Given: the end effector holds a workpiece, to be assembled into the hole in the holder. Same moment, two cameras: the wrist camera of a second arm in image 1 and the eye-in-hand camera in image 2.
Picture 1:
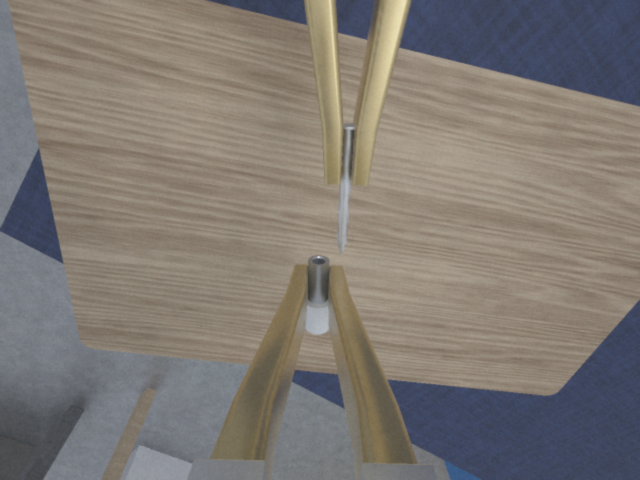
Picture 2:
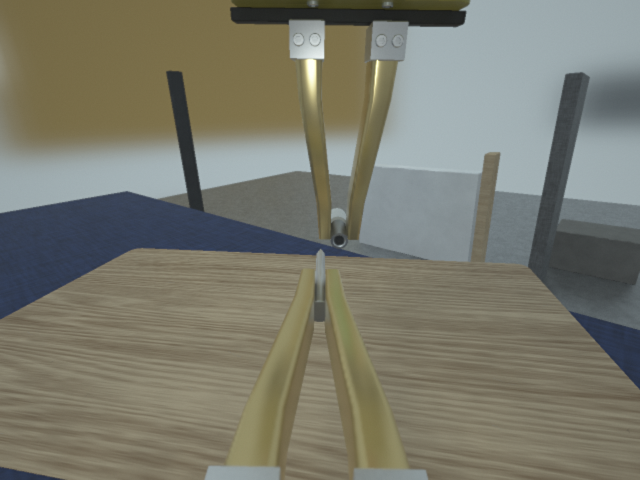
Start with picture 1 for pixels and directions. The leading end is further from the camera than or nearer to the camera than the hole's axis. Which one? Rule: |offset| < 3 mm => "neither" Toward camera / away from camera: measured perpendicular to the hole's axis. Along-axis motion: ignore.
Further

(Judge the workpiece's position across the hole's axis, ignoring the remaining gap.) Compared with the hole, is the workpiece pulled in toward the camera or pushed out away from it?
Pushed out

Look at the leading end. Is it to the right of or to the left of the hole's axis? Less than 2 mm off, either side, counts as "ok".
Right

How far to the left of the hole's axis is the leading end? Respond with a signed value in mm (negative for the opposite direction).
-11.4

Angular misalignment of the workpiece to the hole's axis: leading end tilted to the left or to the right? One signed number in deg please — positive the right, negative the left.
0
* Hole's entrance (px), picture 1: [318, 260]
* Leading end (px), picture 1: [341, 254]
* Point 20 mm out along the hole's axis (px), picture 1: [319, 224]
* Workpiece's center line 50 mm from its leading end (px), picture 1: [346, 159]
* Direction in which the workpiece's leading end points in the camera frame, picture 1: [-0.02, 0.90, 0.44]
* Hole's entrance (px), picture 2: [339, 241]
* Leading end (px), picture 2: [320, 249]
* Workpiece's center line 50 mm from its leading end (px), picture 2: [319, 293]
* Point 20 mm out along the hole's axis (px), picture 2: [340, 255]
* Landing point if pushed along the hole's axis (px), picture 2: [320, 249]
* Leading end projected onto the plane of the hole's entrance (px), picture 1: [341, 255]
